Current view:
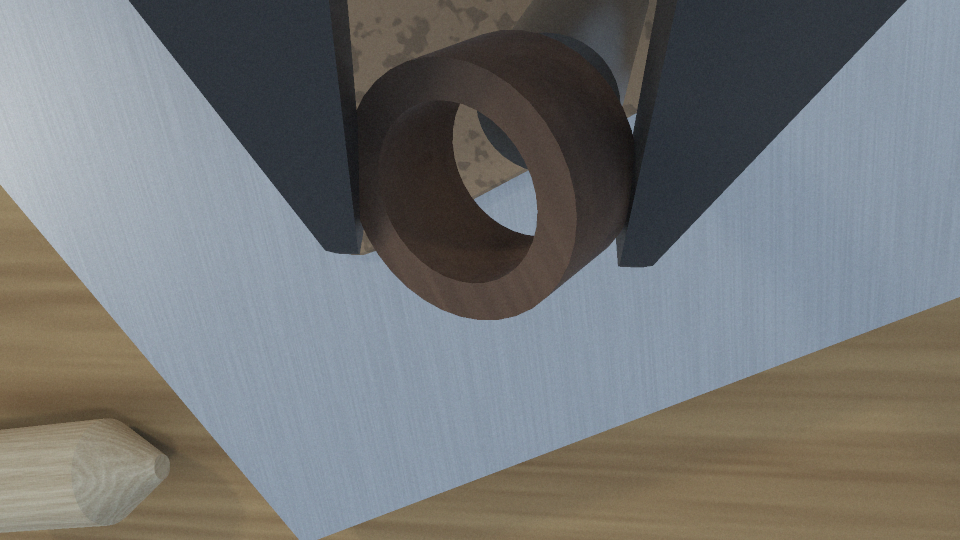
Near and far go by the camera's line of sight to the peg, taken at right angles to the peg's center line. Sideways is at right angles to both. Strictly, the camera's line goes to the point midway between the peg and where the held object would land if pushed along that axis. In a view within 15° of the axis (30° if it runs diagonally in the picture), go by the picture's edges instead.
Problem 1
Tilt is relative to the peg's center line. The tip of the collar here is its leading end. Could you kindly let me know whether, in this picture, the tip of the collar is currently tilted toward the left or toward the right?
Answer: The tip is tilted toward the right.

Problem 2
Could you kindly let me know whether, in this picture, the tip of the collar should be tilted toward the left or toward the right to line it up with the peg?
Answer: The tip should be tilted toward the left.

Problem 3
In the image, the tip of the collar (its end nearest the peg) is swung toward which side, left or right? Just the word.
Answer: right
